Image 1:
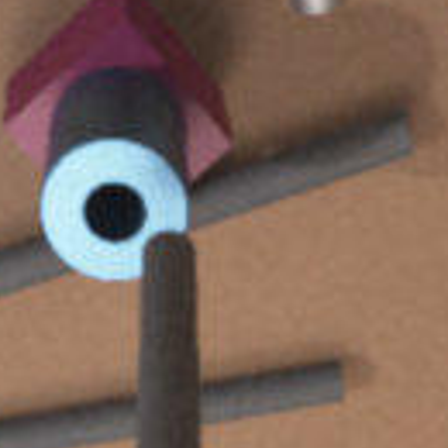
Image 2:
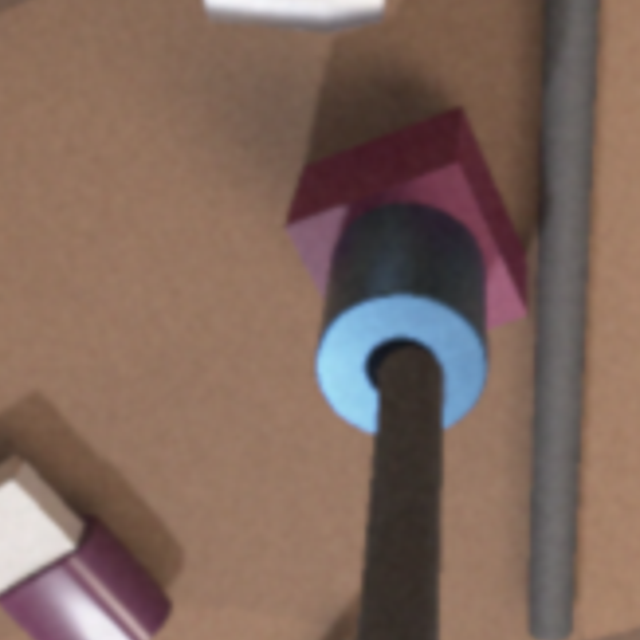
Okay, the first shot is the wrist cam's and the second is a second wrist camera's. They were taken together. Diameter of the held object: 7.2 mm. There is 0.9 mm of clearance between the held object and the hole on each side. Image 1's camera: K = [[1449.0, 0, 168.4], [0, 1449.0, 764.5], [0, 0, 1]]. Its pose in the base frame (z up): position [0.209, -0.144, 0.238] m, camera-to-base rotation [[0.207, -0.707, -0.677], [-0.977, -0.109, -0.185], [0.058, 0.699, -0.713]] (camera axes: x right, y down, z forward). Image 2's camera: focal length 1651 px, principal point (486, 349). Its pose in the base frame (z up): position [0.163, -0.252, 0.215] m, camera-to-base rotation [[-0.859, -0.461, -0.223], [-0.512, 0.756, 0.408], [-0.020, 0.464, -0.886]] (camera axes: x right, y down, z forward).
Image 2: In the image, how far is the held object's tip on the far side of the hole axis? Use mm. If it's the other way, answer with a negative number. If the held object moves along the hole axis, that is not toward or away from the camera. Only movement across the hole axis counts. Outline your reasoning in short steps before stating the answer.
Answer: Image 2: leading end at (412, 376), hole at (401, 368)
Image 1: leading end at (168, 255), hole at (114, 212)
Let g be the gap along the axis, d the offset away from image 2's camera, and s the offset to the right in image 2
s ≈ 1.2 mm
In image 2 it looks 0.7 mm out along the axis: 0.54 g + 0.84 d = 0.7
In image 1 it looks 7.3 mm across the axis (right is positive): -0.95 d + 0.32 s = 7.3
Solving: g = 12.6 mm, d = -7.3 mm
Answer: -7.3
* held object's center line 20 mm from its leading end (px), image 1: (168, 337)
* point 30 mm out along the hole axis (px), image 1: (108, 329)
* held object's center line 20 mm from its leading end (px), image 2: (406, 484)
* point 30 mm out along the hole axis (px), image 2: (391, 525)
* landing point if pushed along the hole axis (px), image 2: (415, 316)
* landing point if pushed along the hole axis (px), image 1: (168, 208)
